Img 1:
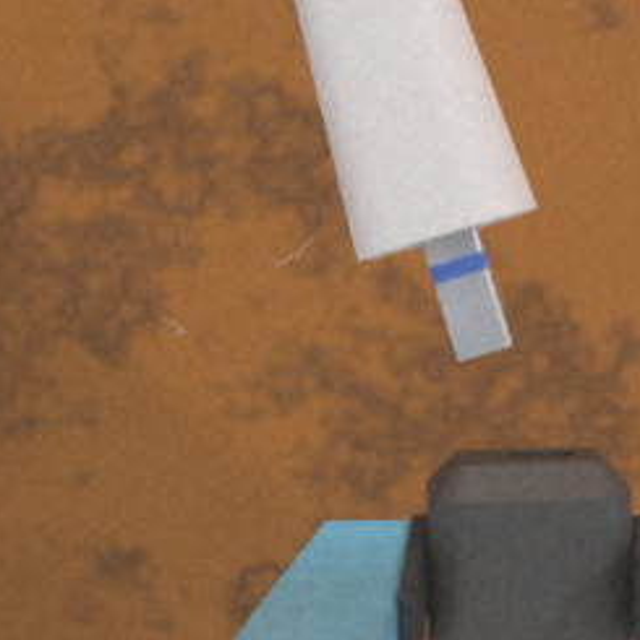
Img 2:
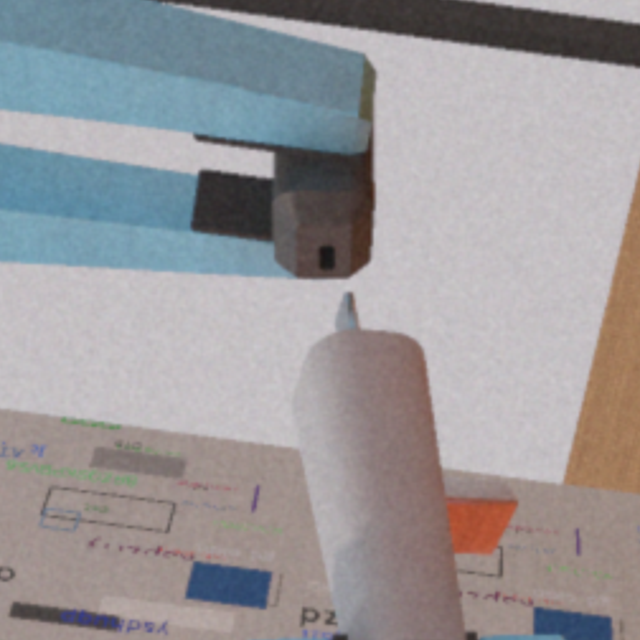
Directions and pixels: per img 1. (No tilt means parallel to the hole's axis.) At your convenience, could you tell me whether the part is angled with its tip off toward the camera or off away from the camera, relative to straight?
Toward

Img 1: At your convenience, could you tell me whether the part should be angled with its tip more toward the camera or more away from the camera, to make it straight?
Away

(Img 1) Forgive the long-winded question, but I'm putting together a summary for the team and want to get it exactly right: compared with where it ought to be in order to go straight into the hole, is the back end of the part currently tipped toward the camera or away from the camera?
Away

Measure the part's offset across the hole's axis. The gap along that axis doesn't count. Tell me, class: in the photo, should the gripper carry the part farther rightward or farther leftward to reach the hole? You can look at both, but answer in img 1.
It should carry it farther rightward.

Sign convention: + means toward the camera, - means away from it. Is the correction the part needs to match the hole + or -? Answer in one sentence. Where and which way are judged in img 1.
The correction is +.

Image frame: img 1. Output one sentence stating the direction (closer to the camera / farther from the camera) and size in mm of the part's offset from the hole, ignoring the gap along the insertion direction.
The part is 1.3 mm farther from the camera.

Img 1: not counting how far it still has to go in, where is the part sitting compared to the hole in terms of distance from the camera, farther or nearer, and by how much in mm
farther, 1.3 mm

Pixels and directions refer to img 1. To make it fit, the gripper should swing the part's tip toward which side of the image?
Left
